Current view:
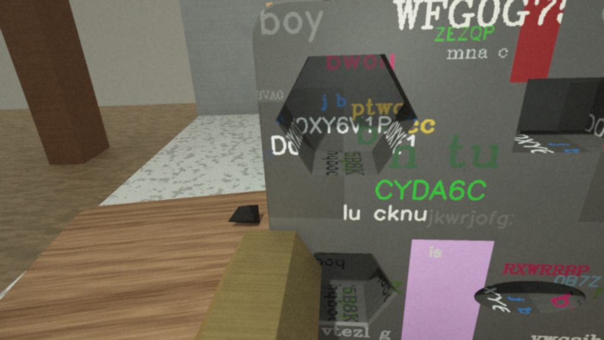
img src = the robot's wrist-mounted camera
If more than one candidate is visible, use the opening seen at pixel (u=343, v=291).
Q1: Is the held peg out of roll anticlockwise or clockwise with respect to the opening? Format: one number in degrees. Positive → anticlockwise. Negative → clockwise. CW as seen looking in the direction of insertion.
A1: 0

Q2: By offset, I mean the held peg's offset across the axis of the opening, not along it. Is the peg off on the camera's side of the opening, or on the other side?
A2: the camera's side

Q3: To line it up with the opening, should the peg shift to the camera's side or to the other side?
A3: the other side

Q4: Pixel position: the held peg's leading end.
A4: (273, 265)

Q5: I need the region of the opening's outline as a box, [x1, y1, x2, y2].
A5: [295, 254, 392, 324]

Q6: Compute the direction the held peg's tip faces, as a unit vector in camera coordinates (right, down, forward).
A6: [0.08, -0.40, 0.91]

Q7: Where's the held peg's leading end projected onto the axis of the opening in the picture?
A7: (343, 293)

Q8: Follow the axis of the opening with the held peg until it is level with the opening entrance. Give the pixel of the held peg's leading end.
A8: (274, 263)
